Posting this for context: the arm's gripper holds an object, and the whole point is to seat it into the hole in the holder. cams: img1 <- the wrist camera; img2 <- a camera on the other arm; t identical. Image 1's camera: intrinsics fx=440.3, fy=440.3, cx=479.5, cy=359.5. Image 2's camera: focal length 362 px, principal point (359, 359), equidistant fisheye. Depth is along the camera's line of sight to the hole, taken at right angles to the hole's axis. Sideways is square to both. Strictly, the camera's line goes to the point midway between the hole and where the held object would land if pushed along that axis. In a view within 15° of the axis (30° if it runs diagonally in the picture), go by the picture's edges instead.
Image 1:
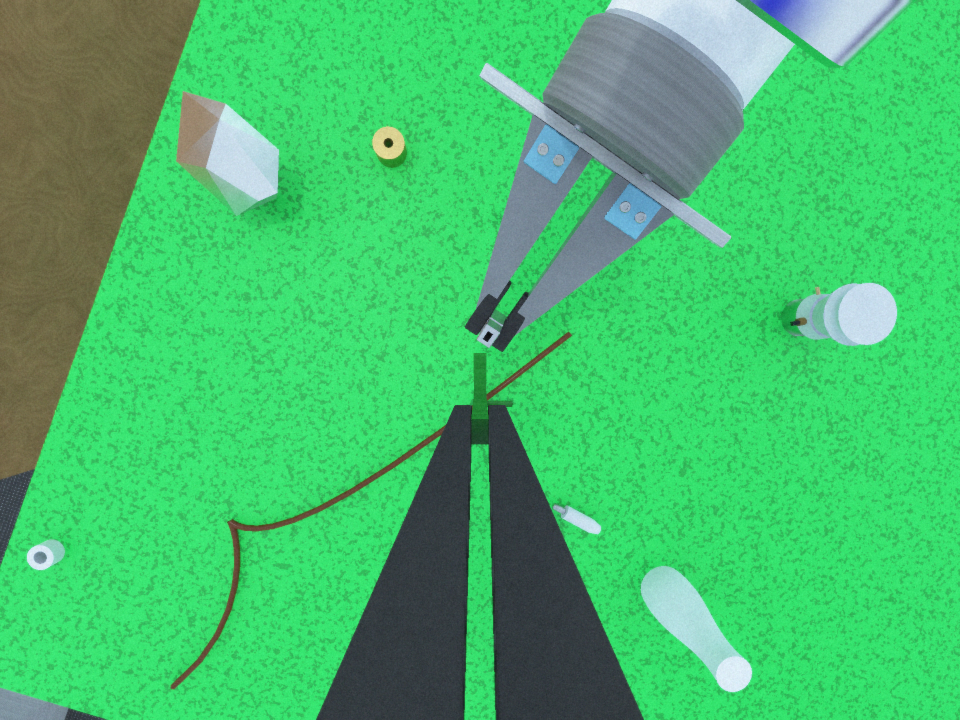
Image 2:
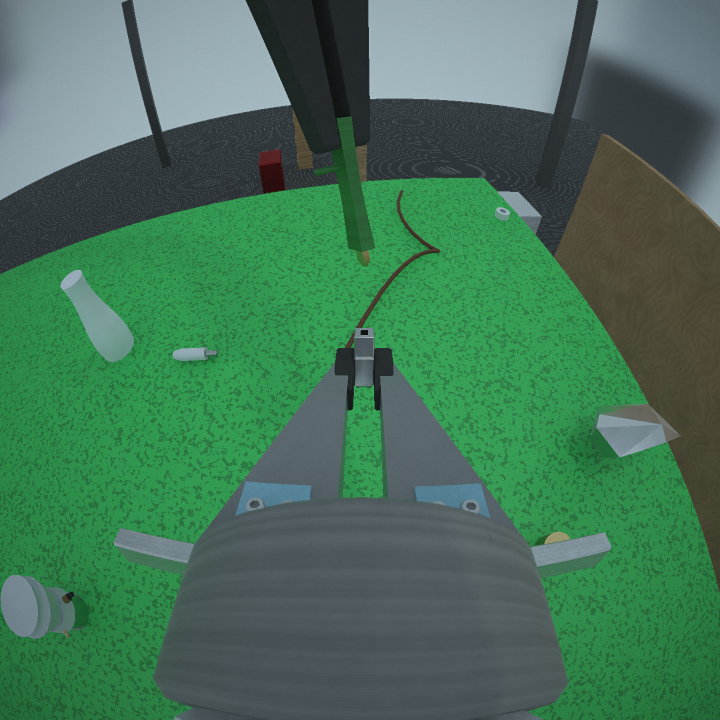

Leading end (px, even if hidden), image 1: (479, 356)
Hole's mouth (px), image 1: (487, 336)
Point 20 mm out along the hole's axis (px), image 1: (479, 354)
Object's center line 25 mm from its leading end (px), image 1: (479, 386)
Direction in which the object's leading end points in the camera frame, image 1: [0.00, -0.46, 0.89]
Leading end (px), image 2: (364, 265)
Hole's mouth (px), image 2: (364, 332)
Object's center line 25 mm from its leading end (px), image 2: (352, 200)
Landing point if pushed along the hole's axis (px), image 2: (364, 335)
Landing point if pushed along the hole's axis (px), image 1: (491, 331)
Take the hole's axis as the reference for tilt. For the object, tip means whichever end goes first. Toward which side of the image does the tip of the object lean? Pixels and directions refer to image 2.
Right
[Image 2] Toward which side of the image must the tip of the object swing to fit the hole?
Left
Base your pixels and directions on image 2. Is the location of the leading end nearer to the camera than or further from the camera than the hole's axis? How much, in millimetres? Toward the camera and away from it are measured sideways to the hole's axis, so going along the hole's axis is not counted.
Nearer, 3.7 mm
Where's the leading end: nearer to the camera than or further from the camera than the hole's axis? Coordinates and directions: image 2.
Nearer
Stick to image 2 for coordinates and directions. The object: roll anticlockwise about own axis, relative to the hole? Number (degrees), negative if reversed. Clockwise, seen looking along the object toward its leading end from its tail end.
31.1
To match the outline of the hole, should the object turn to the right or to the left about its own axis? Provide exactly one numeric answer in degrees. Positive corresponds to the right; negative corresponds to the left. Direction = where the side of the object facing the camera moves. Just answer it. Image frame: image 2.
-31.1
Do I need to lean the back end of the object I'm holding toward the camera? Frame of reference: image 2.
No.
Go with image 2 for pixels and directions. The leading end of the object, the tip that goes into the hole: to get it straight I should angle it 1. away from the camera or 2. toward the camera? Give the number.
2
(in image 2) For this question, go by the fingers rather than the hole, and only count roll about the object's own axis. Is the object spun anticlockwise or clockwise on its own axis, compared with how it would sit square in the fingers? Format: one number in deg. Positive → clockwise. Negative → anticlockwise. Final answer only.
0.0
